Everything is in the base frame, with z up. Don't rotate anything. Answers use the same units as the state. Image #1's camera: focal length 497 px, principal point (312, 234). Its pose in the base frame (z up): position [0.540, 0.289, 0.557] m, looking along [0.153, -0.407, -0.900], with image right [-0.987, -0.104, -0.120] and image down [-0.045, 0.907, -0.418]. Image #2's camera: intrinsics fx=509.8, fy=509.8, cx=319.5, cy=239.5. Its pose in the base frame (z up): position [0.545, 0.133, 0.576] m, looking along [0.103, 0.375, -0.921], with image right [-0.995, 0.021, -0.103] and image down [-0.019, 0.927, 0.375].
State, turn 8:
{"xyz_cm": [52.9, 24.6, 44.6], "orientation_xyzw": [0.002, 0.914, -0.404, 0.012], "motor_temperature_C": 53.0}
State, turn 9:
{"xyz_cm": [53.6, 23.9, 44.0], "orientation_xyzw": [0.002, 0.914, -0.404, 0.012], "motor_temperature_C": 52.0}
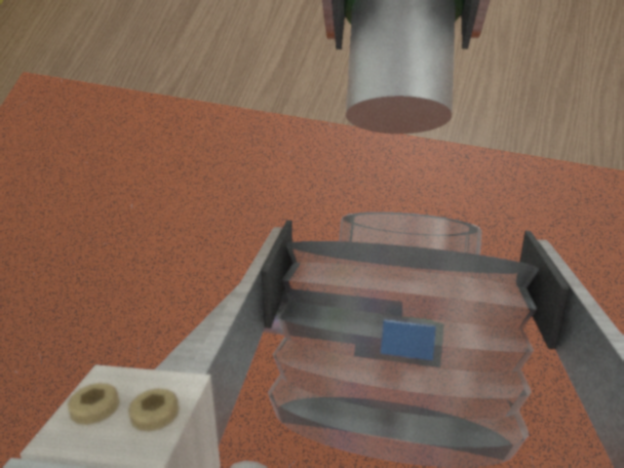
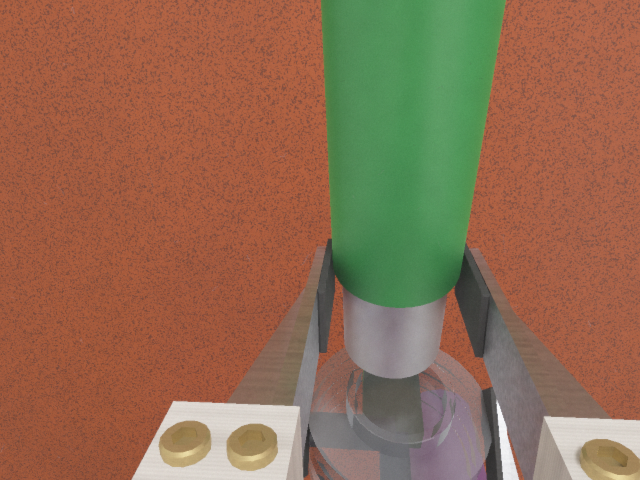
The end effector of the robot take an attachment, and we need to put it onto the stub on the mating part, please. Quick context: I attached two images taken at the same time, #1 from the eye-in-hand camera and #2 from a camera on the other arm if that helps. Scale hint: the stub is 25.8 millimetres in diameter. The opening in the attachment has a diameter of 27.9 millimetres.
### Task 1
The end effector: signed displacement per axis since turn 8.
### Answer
[0.7, -0.7, -0.6]

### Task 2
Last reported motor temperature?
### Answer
52.0 C

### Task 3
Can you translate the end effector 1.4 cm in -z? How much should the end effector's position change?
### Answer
[0.0, 0.0, -1.4]

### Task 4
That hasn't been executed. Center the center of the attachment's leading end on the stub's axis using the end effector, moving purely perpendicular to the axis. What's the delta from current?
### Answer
[0.4, 0.0, 0.1]
